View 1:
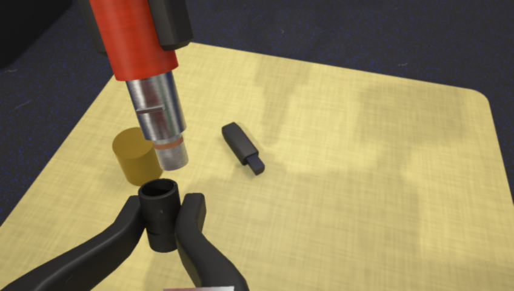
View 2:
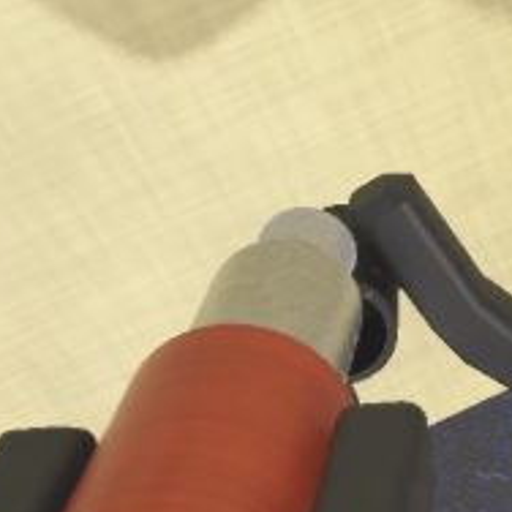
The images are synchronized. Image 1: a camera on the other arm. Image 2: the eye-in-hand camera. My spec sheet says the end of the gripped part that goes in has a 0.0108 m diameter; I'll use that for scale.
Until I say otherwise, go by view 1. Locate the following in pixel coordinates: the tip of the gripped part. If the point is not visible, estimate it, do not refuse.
(175, 164)
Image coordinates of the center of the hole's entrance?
(157, 187)
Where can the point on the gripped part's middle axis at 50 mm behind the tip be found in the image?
(134, 26)
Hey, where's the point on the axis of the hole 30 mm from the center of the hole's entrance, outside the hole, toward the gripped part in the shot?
(141, 106)
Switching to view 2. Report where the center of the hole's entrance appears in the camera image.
(337, 333)
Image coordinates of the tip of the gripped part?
(307, 249)
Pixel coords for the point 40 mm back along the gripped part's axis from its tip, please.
(231, 455)
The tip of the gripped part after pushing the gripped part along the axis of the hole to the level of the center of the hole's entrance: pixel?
(309, 238)
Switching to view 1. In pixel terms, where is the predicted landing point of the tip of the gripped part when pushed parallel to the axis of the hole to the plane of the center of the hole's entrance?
(176, 171)
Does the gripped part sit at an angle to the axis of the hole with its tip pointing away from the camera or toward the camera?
Toward
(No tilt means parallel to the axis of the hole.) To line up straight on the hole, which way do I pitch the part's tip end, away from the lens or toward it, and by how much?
Away from the lens, 2°
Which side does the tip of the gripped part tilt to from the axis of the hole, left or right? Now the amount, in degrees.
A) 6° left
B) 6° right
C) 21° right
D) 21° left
B
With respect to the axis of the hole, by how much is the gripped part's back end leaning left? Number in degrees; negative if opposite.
6
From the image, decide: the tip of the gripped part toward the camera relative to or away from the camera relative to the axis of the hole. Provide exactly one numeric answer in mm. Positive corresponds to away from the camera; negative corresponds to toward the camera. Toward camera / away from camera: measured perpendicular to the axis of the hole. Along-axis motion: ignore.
9.7
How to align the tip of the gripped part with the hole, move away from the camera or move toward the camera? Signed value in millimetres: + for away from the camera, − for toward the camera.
-9.7
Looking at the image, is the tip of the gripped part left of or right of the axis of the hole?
Right
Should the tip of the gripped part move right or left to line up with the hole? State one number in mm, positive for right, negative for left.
-7.4
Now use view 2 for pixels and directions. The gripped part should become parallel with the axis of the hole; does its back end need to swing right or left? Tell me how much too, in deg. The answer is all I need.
Right, 5°
